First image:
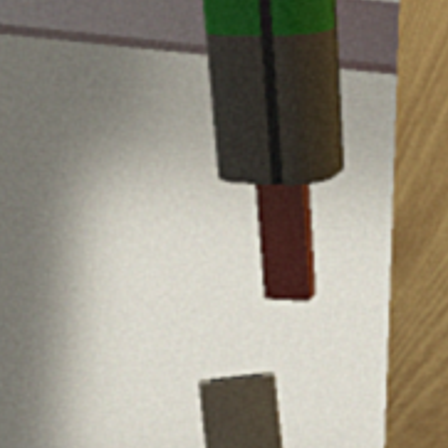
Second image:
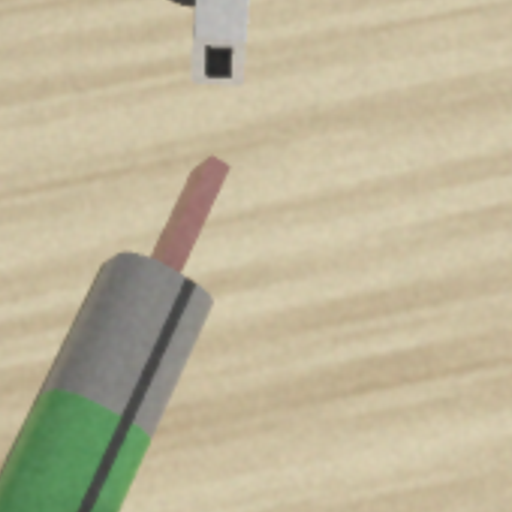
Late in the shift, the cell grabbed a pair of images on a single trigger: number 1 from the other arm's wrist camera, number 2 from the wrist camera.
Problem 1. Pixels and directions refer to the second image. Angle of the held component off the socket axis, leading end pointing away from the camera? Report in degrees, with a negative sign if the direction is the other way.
-1.4

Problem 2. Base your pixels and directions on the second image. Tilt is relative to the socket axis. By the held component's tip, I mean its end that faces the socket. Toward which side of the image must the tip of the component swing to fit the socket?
Left

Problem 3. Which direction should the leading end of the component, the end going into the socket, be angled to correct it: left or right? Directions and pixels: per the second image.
left

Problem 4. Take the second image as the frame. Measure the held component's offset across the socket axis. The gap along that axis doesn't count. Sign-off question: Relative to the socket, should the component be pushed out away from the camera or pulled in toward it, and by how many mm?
In toward the camera, 7.0 mm

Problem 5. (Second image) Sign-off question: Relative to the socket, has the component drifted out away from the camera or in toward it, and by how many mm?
Out away from the camera, 7.0 mm

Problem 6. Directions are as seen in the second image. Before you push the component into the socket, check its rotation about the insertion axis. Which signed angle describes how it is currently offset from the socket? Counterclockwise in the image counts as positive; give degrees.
-24.2°

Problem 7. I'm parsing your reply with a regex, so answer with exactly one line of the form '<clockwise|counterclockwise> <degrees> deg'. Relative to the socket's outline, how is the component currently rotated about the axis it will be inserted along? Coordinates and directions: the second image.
clockwise 24.2 deg
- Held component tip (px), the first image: (290, 297)
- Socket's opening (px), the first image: (236, 377)
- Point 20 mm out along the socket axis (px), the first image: (218, 204)
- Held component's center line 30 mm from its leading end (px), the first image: (272, 33)
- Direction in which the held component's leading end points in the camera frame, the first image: [0.03, 0.94, 0.34]
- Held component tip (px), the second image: (211, 167)
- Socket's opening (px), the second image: (218, 62)
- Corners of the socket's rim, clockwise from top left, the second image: (205, 46), (231, 47), (230, 78), (205, 76)
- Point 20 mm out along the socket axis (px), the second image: (203, 234)
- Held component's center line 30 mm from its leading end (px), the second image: (94, 415)
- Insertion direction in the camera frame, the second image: [0.09, -0.92, 0.38]
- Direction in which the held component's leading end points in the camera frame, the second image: [0.40, -0.85, 0.33]
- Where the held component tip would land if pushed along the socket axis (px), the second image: (217, 98)
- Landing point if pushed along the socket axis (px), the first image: (298, 370)

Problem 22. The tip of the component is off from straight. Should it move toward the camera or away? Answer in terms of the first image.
toward

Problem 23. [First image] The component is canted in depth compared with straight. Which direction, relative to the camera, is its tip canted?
Away from the camera
